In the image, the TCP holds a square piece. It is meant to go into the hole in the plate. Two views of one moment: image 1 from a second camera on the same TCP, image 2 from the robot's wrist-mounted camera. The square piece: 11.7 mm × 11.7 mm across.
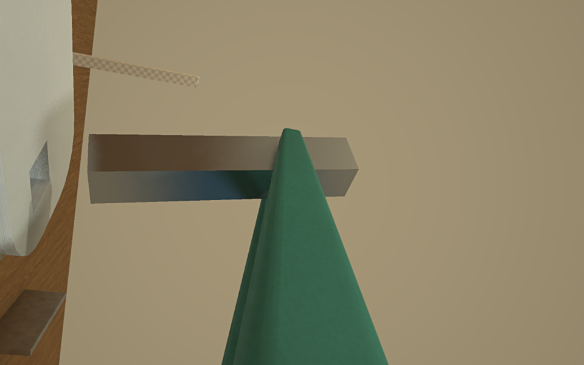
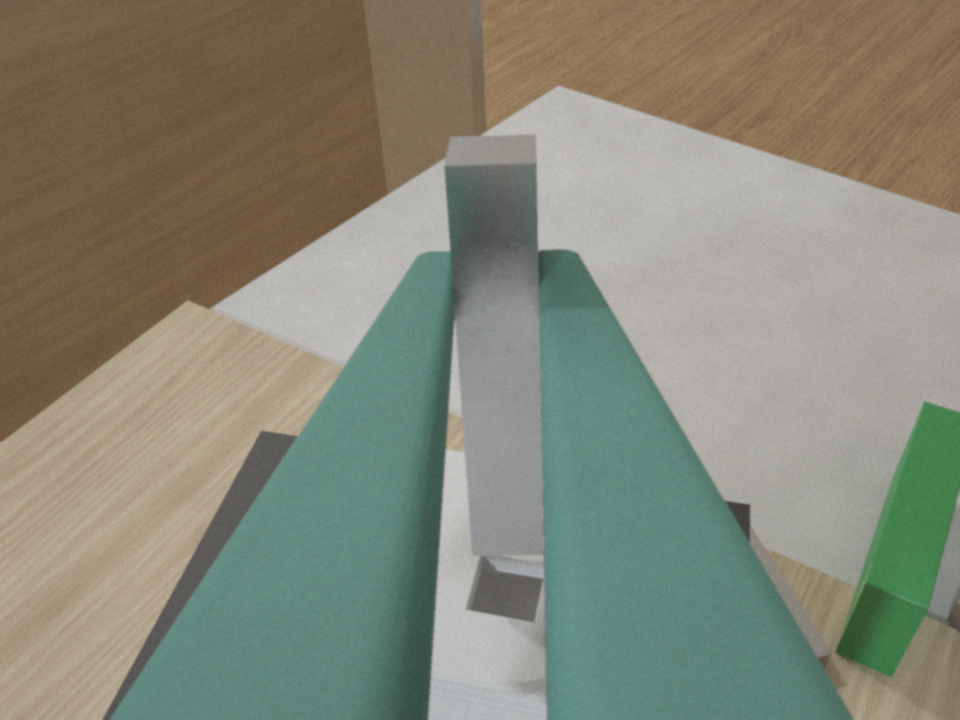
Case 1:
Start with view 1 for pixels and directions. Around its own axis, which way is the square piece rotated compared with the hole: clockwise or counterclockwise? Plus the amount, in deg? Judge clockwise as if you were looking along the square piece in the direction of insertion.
11° counterclockwise

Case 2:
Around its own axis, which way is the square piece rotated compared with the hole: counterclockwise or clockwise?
counterclockwise

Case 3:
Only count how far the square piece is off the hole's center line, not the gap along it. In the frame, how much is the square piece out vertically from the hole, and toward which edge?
3.3 mm, toward the top edge

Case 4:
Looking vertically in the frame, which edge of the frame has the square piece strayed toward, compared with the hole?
The top edge

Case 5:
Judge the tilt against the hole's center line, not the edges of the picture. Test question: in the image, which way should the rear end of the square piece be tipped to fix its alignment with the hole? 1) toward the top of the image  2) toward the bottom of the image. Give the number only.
2

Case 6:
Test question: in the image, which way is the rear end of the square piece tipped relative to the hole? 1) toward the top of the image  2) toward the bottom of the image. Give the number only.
1

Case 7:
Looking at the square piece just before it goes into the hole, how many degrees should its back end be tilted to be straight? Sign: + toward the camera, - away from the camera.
+6°

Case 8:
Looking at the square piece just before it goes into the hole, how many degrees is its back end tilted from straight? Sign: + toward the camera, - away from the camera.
-6°

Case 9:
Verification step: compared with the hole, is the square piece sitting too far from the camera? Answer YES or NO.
YES
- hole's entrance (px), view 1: (40, 176)
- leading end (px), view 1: (89, 169)
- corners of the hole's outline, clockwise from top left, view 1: (46, 140), (49, 180), (33, 213), (29, 171)
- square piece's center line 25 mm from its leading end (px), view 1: (196, 168)
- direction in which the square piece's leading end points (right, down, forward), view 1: [-0.95, 0.02, -0.32]
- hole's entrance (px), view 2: (506, 586)
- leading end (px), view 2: (508, 531)
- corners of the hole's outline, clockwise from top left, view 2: (480, 552), (546, 563), (534, 622), (464, 609)
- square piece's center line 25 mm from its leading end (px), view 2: (502, 409)
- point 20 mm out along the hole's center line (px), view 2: (504, 514)
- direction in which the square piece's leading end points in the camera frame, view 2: [0.05, 0.85, 0.52]
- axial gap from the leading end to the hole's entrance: 9.5 mm
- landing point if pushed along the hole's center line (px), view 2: (509, 564)
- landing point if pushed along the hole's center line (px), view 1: (46, 162)
